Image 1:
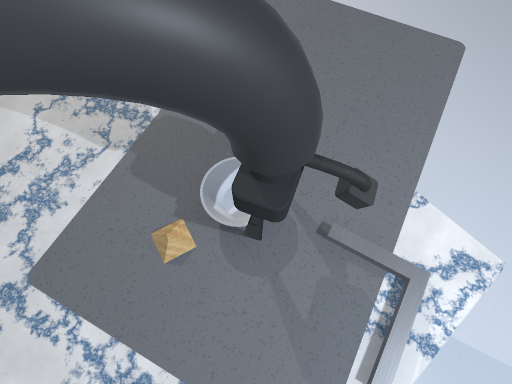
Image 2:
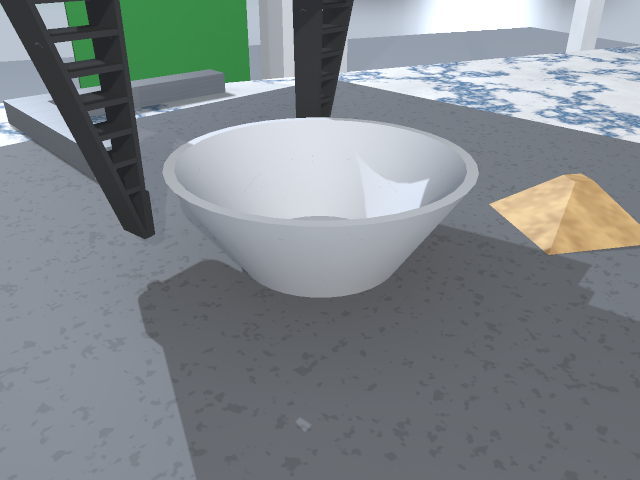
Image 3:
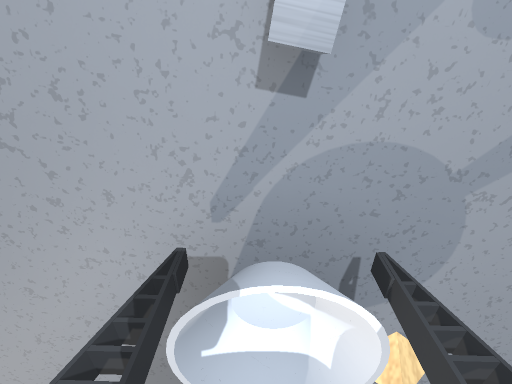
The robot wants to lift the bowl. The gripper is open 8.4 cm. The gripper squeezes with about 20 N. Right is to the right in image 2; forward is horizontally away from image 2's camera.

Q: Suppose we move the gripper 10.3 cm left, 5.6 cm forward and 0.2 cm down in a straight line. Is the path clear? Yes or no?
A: Yes
